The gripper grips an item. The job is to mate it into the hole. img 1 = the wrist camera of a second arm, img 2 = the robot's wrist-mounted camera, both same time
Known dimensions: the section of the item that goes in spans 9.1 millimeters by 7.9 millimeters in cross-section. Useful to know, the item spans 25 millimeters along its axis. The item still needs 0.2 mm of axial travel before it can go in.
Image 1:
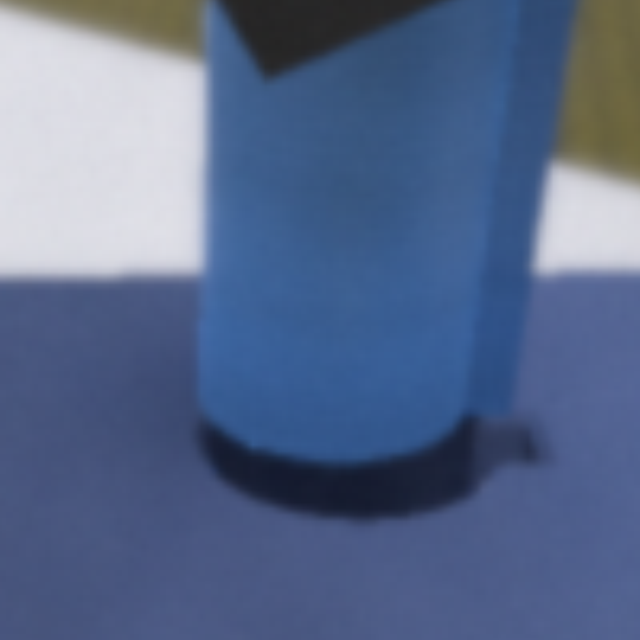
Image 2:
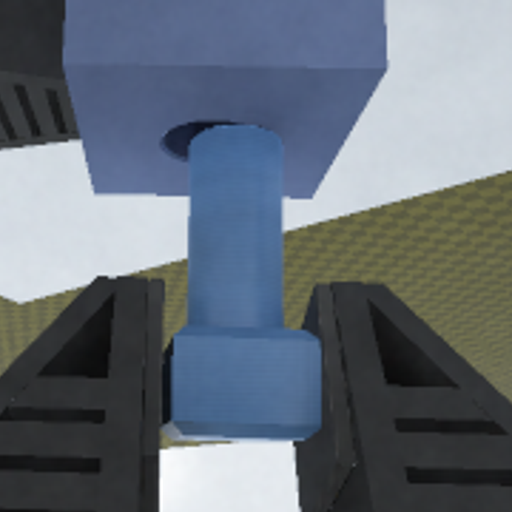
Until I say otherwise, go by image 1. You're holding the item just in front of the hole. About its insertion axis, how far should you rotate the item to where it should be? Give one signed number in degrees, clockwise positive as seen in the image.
-4°
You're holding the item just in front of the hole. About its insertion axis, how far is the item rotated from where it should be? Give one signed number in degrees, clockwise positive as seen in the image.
+4°
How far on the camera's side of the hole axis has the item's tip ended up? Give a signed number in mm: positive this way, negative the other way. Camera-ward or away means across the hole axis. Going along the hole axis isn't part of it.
-2
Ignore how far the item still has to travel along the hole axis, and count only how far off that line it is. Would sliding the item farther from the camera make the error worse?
Yes
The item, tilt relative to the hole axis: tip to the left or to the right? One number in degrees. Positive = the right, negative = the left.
0
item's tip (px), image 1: [330, 398]
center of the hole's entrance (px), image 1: [349, 437]
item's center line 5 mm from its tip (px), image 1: [343, 235]
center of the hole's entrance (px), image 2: [211, 144]
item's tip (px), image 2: [235, 144]
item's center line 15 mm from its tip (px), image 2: [234, 316]
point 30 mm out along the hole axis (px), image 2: [206, 502]
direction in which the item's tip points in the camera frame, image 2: [0.03, -0.98, 0.19]
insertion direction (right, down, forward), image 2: [0.03, -0.98, 0.19]
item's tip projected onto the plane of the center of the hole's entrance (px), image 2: [235, 142]
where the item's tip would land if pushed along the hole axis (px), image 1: [330, 402]
